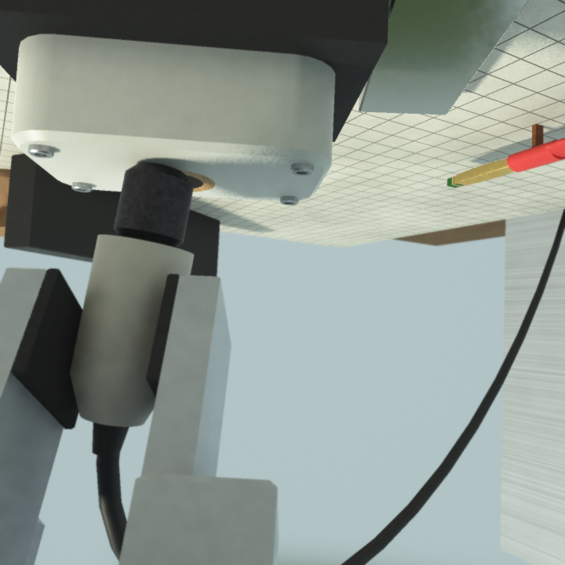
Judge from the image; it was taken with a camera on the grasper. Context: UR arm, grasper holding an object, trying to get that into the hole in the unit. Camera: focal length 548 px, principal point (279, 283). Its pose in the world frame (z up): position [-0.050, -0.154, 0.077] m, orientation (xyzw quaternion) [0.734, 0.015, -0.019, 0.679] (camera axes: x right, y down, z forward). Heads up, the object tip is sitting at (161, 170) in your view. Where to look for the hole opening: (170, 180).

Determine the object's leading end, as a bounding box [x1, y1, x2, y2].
[137, 162, 185, 177]

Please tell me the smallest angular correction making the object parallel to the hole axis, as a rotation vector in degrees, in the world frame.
[0, 7, 0]

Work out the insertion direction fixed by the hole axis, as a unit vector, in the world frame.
[0.00, 0.00, -1.00]

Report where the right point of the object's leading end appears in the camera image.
(185, 175)

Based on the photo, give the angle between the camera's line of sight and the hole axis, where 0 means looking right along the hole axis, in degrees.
76

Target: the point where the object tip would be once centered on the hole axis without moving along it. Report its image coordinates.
(170, 184)

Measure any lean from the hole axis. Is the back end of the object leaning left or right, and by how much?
Left, 7°

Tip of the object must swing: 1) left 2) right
1

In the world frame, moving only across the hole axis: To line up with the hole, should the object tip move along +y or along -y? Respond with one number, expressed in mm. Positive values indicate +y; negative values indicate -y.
-10

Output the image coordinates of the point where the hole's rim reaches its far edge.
(169, 188)

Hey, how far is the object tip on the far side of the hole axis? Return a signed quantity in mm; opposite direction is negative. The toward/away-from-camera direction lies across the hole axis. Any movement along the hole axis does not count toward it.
-10

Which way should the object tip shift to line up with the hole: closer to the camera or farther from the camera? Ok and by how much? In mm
10 mm farther

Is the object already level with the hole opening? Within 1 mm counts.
Yes

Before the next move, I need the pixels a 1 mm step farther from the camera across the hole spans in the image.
1.2

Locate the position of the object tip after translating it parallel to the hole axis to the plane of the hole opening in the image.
(162, 166)

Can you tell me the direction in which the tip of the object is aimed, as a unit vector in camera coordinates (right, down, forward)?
[0.18, -0.98, 0.07]
